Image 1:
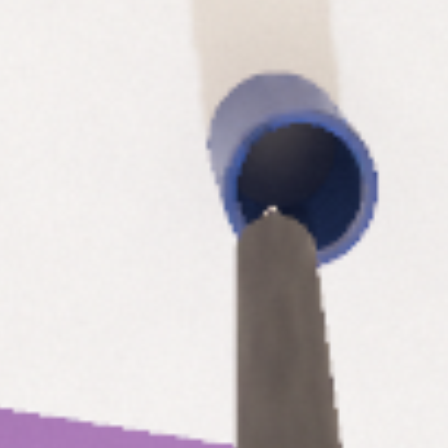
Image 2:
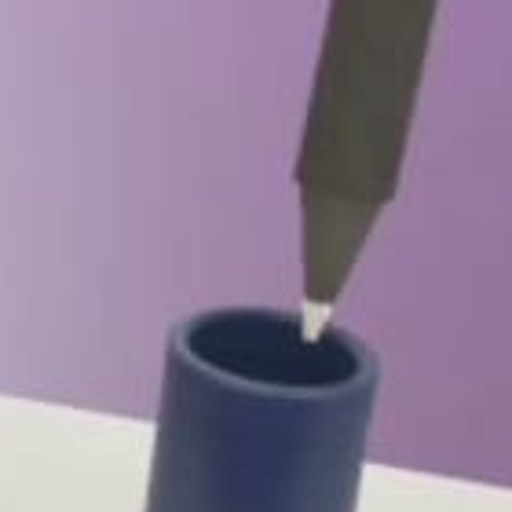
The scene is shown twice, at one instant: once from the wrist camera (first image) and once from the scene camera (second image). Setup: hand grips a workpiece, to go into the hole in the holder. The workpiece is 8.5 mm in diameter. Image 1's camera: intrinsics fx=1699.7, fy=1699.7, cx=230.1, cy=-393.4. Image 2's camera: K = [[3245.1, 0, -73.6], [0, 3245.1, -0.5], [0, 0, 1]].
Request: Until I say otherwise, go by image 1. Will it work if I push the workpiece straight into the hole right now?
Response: Not yet. Tilt the workpiece's rear end 4 degrees right and 7 degrees up in the image, pivoting on its leading end. Shift the workpiece 3 mm right and 2 mm up in the image. Then guide it straight in.
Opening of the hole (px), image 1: [300, 189]
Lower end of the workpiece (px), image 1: [272, 211]
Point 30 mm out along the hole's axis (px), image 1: [338, 261]
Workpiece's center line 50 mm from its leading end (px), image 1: [287, 428]
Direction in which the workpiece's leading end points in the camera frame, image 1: [0.00, 0.00, 1.00]
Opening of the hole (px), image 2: [274, 347]
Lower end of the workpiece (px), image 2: [310, 337]
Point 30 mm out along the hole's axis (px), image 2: [325, 4]
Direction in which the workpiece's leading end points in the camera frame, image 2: [-0.18, 0.96, 0.21]
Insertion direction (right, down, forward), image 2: [-0.10, 0.94, 0.32]
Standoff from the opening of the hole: 0 mm
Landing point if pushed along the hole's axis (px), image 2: [310, 339]
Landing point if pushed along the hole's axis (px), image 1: [272, 210]
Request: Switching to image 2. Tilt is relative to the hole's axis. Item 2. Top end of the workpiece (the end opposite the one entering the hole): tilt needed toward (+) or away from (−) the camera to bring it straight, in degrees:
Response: 7°
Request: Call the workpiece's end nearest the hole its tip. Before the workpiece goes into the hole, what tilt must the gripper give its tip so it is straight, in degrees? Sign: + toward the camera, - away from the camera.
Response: -7°
